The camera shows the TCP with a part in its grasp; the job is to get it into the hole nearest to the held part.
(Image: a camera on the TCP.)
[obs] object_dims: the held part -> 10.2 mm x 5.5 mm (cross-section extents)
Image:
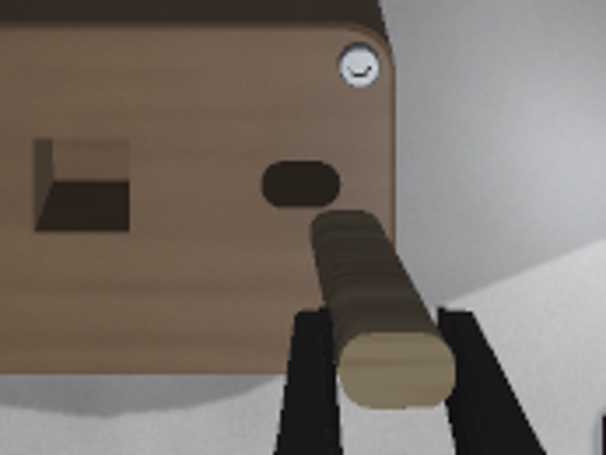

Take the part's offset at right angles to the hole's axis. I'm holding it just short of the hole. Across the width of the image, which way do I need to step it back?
To the left.
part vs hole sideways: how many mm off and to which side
5.9 mm, right
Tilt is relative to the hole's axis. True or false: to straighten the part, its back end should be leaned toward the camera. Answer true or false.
false
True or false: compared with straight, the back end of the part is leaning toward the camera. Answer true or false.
true
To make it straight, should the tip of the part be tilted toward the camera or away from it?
The tip should be tilted 22° toward the camera.
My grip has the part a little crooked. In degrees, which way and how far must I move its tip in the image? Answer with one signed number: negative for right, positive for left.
-2°
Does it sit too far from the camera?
Yes.
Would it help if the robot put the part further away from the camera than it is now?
No
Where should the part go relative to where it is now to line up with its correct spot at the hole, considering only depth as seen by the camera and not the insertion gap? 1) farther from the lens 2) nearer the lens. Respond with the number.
2
